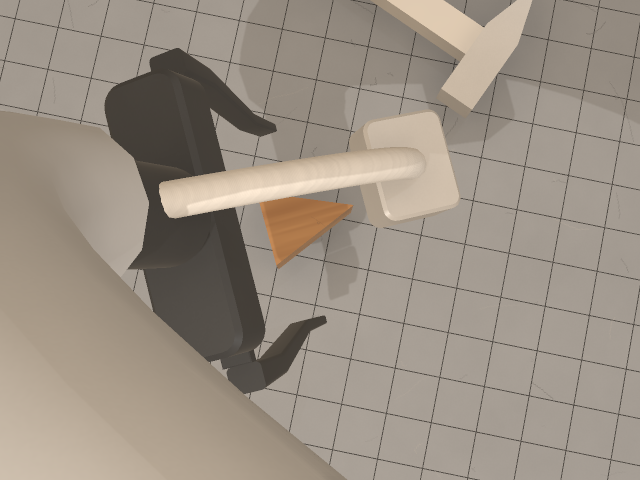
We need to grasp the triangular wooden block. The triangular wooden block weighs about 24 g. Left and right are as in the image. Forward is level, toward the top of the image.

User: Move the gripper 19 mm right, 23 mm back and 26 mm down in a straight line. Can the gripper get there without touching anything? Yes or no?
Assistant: Yes
